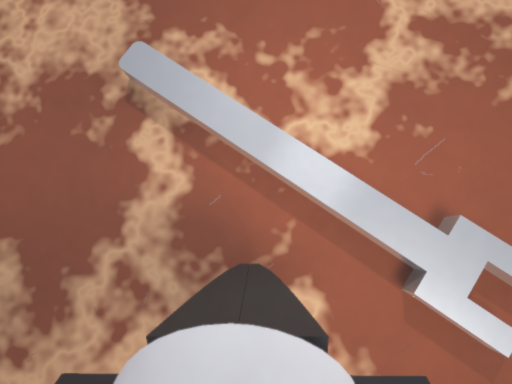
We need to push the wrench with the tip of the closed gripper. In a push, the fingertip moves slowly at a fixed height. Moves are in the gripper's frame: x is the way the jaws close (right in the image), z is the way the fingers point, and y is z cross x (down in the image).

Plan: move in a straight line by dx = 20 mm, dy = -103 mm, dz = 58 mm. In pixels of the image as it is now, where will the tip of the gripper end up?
(281, 62)

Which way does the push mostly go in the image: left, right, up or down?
up

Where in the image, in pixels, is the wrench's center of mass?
(321, 181)

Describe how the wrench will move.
It slides, and turns clockwise by about 25° (seen from above).

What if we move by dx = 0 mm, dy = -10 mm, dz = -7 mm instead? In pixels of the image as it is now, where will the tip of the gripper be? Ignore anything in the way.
(248, 262)

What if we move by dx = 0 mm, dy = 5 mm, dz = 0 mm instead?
(250, 278)
